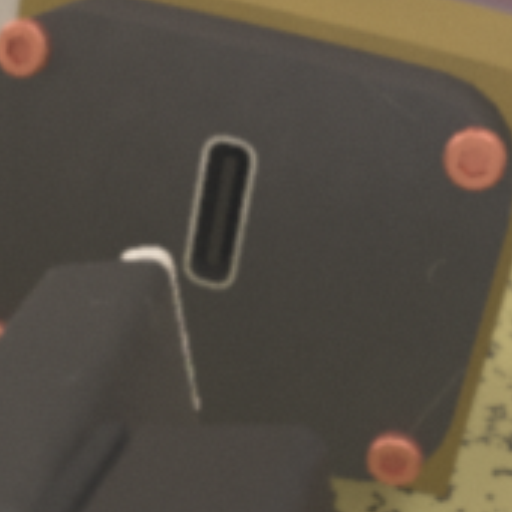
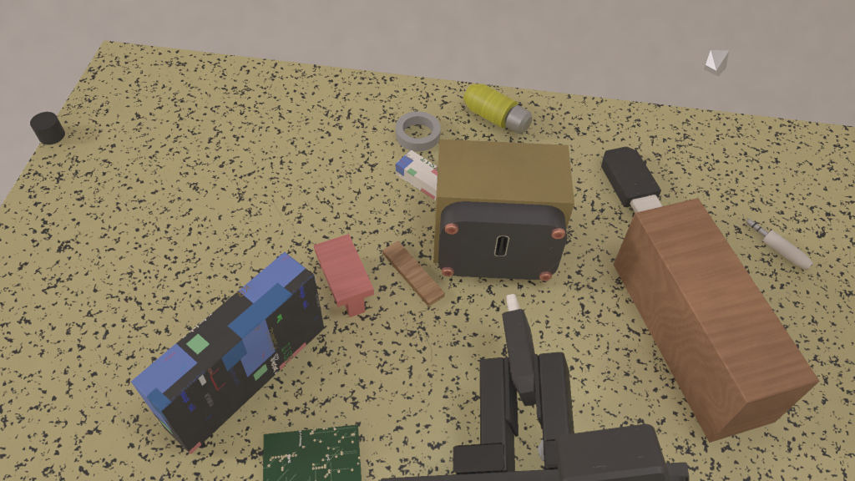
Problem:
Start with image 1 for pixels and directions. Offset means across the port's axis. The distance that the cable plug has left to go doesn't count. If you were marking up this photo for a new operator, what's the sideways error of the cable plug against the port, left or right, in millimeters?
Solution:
Right, 5 mm
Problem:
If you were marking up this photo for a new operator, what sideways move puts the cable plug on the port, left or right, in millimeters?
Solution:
Left, 5 mm
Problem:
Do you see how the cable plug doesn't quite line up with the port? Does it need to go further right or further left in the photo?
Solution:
It needs to go further left.
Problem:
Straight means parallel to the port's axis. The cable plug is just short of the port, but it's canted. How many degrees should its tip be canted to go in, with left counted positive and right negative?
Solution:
-6°
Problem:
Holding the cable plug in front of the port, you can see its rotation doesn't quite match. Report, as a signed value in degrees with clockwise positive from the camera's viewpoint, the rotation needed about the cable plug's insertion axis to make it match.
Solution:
+18 degrees
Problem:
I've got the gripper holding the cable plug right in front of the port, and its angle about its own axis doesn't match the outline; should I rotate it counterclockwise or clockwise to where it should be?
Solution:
Rotate it 18° clockwise.
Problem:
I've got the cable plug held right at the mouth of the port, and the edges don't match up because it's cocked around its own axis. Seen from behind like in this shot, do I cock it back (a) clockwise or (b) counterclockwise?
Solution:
a
